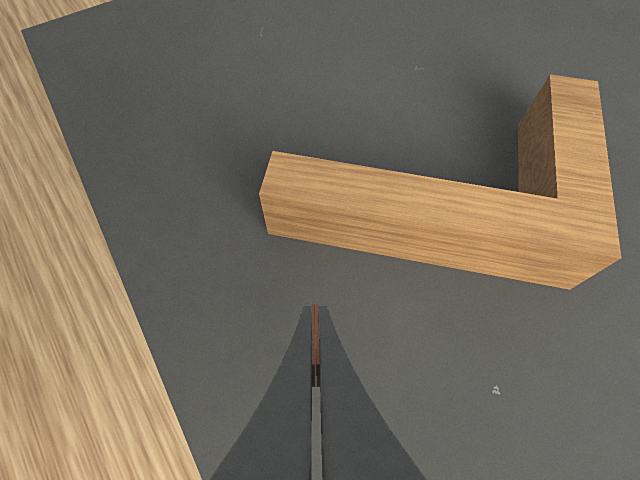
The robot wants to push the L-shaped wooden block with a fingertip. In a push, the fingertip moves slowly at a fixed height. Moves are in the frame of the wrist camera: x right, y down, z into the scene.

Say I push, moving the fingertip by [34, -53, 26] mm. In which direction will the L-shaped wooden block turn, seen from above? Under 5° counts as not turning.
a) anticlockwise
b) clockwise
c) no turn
b

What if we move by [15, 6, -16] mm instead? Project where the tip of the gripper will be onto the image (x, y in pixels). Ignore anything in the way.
[363, 344]

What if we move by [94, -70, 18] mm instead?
[563, 121]

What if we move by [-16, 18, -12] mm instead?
[263, 379]

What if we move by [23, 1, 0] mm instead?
[382, 317]
